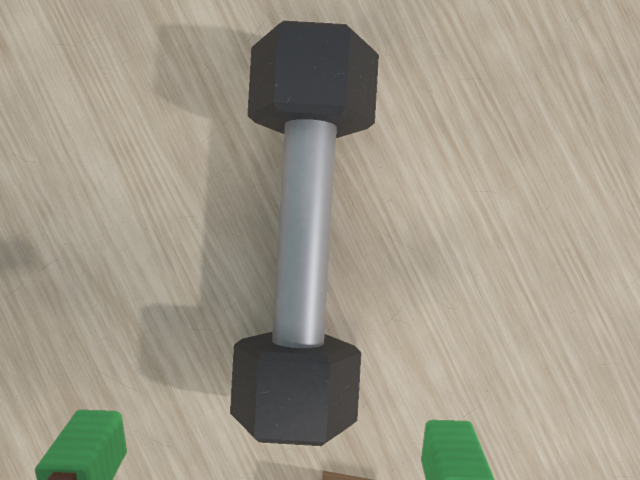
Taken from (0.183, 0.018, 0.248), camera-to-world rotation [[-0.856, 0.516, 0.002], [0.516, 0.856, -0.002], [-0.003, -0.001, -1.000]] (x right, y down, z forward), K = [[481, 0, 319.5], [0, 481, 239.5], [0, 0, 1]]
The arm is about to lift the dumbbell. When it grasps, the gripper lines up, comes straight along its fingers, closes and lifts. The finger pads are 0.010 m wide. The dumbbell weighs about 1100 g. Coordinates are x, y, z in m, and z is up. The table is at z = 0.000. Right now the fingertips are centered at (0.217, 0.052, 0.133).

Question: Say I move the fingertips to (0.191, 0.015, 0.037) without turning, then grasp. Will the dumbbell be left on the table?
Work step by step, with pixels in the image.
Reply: Open fingertips: (220, 240) and (382, 245)
Their height above the table: 0.037 m
Way in: clear.
The fingers overlap it by 0.003 m from their tips.
They meet a corner or a slope.
That's too steep for friction to hold.
Answer: Yes.
